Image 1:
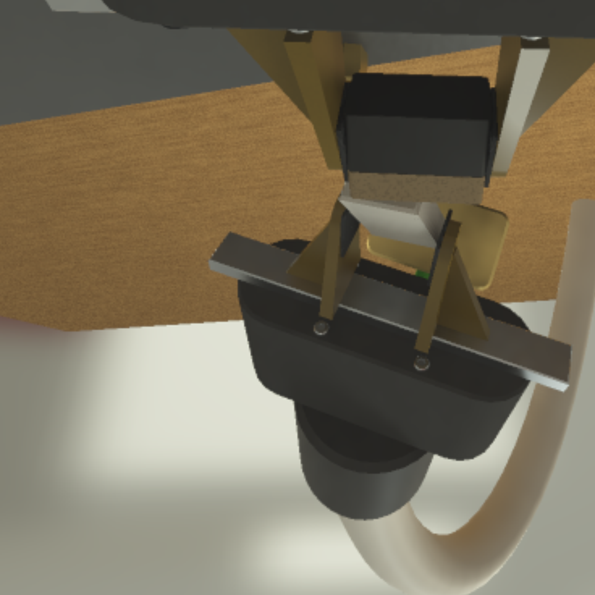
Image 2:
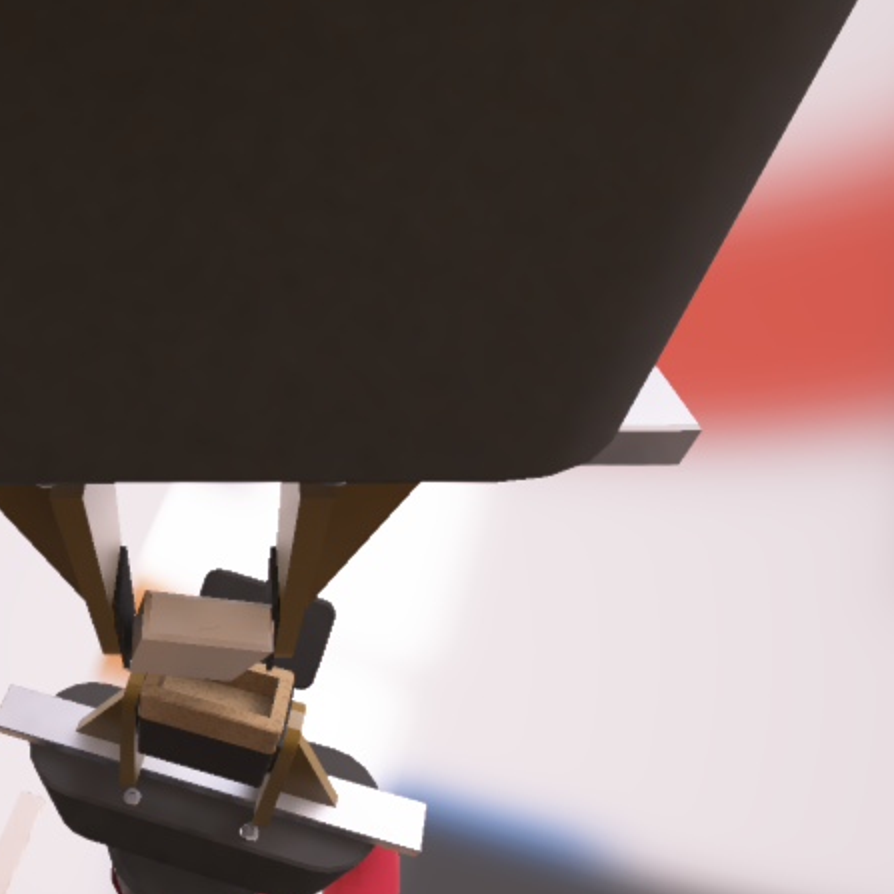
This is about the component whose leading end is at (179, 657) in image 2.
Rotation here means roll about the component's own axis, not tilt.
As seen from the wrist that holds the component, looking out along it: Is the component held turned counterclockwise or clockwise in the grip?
clockwise
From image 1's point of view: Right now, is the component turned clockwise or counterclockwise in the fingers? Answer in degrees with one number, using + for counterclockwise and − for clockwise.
3
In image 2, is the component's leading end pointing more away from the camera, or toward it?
away
